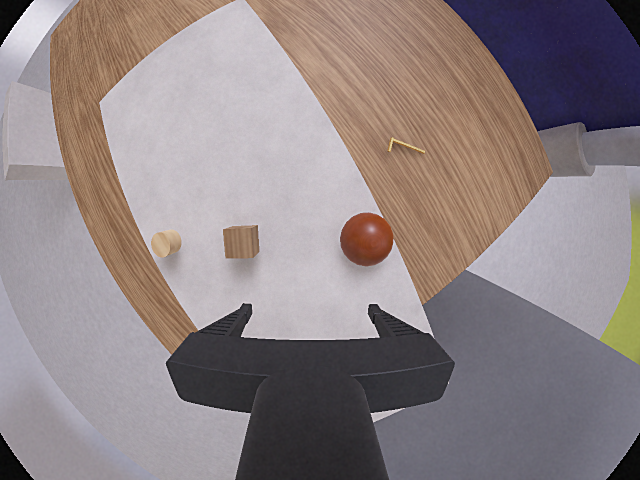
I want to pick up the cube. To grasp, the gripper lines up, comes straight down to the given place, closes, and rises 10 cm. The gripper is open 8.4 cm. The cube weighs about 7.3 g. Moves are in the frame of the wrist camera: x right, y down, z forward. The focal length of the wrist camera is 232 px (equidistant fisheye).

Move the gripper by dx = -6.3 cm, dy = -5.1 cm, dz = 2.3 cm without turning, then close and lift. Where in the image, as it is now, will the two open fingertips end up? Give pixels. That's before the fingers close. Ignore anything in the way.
(191, 238) and (284, 239)

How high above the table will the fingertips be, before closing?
0.9 cm

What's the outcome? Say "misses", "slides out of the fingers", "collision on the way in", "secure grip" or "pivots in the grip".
secure grip

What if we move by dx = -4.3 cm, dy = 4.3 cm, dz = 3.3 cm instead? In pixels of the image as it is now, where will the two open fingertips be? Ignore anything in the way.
(222, 338) and (311, 343)

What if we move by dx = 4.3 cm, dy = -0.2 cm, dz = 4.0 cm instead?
(313, 294) and (404, 292)

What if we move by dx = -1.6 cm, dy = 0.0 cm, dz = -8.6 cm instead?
(163, 359) and (369, 374)

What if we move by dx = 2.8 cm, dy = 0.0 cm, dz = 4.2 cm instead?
(295, 296) and (387, 294)
